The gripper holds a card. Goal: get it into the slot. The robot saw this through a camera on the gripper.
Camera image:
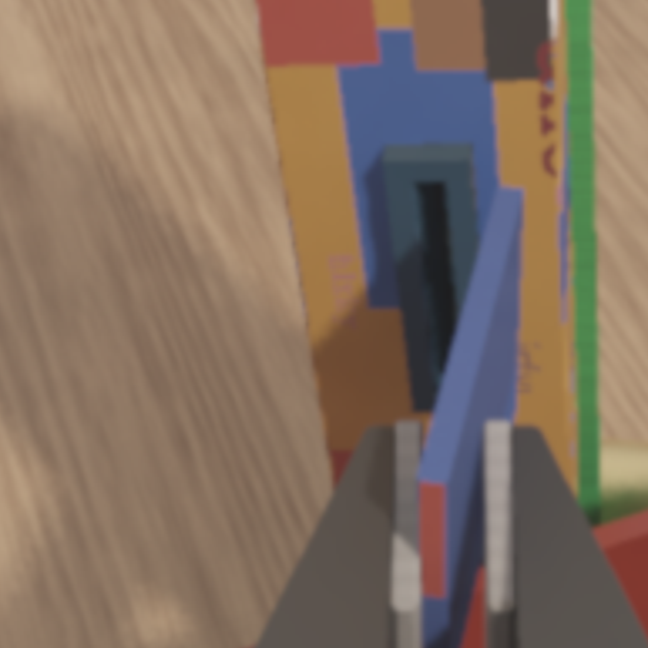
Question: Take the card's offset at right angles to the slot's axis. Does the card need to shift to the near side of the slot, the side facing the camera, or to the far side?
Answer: far
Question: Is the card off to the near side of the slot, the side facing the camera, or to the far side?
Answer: near
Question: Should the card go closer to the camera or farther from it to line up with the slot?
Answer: Farther
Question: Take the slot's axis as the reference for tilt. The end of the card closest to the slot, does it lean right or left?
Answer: It leans right.
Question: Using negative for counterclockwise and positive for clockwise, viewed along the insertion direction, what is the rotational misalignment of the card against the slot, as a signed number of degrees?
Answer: +4°
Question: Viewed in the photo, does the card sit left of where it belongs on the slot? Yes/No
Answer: No
